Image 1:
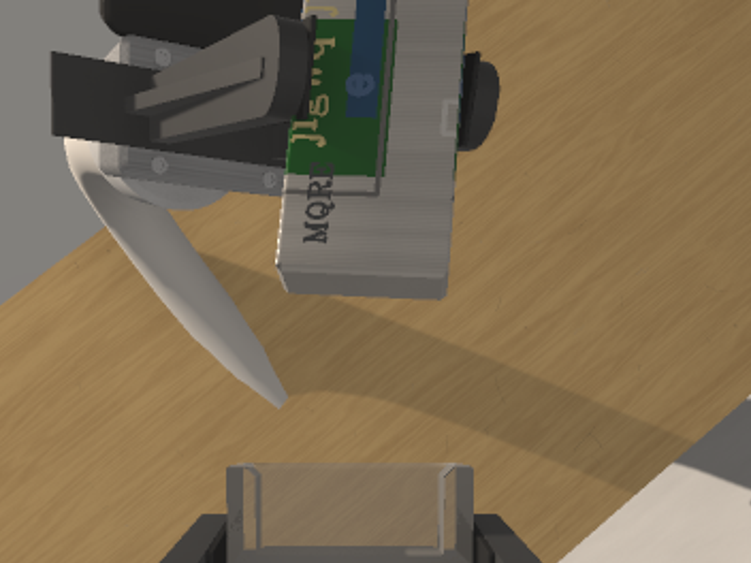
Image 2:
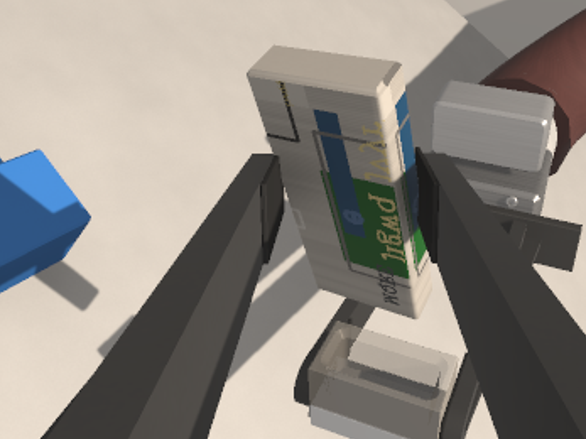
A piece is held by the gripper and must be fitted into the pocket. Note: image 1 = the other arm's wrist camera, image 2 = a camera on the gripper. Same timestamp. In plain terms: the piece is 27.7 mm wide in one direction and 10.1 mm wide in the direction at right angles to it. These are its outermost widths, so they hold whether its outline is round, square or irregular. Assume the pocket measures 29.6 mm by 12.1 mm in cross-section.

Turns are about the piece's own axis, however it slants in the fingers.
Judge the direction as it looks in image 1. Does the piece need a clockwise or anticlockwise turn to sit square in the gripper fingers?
clockwise

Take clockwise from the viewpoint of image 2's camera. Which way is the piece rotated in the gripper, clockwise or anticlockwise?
clockwise

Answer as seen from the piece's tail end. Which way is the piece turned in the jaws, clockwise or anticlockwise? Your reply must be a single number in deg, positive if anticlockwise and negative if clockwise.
-27
